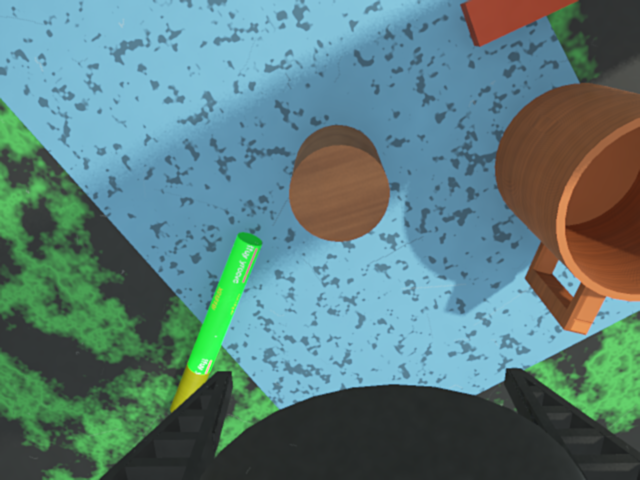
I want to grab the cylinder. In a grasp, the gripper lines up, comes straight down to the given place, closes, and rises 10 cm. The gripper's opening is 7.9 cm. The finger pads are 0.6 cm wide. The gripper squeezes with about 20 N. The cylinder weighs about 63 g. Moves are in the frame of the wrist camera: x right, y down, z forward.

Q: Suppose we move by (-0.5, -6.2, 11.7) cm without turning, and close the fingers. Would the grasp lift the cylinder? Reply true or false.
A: true

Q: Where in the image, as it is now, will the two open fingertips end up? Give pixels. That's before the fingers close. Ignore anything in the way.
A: (260, 197) and (416, 194)

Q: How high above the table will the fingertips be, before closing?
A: 4.6 cm

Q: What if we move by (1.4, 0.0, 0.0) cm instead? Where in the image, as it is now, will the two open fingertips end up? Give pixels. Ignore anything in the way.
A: (280, 378) and (553, 375)

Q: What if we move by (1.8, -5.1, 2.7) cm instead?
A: (297, 208) and (529, 204)

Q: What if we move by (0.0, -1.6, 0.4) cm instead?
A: (234, 322) and (499, 318)

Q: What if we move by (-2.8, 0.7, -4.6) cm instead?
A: (60, 468) and (444, 465)

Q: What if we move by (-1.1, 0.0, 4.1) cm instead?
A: (220, 350) and (436, 347)

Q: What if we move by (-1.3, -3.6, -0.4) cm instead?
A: (185, 255) and (464, 250)

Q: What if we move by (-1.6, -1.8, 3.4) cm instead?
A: (203, 302) and (425, 299)
